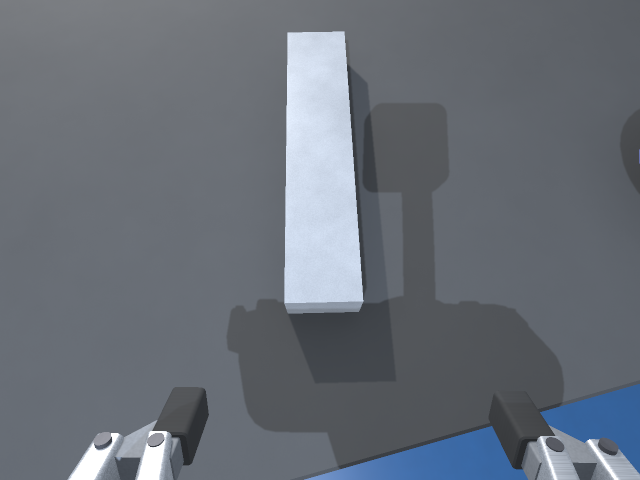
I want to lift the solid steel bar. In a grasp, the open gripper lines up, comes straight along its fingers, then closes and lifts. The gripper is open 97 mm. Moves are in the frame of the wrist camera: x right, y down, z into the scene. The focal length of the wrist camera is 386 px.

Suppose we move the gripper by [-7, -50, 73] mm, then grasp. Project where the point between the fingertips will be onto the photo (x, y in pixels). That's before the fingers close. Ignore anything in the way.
[325, 252]

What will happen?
The fingers miss it, and close on air.
